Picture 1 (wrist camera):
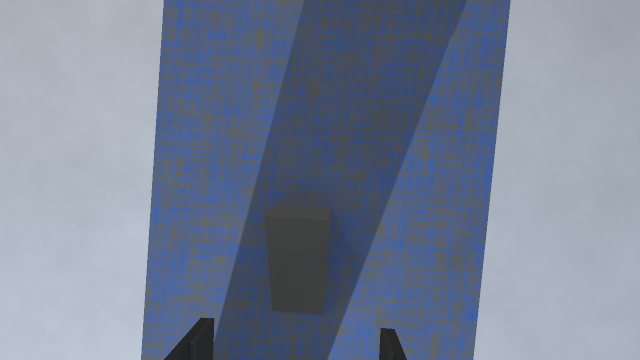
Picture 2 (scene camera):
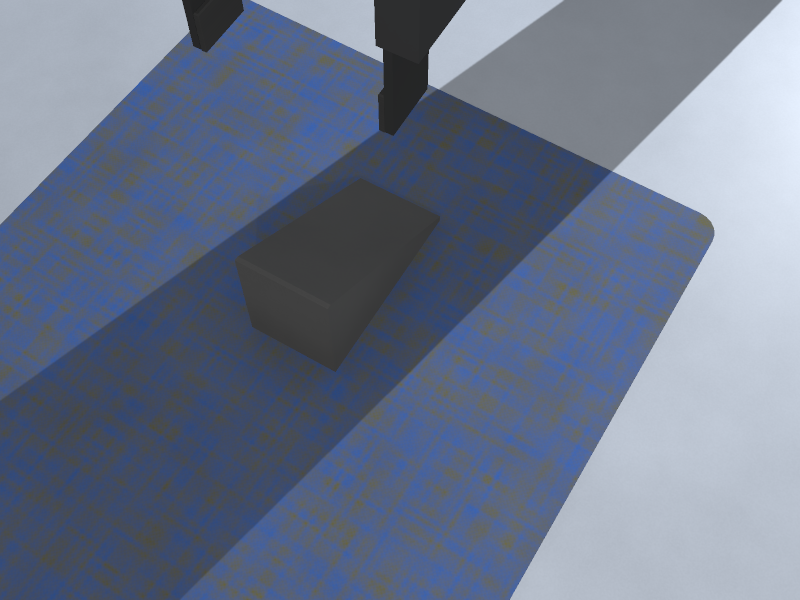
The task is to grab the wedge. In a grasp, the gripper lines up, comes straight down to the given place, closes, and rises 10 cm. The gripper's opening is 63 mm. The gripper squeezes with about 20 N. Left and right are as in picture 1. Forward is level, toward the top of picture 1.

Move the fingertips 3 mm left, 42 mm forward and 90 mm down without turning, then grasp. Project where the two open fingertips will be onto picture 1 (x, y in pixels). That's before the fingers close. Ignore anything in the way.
[260, 206] and [353, 210]

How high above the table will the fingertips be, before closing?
25 mm

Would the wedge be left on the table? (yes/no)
no

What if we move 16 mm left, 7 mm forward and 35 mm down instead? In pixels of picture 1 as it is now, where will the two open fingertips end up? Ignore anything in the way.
[209, 289] and [335, 296]

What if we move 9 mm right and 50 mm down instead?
[265, 291] and [380, 298]
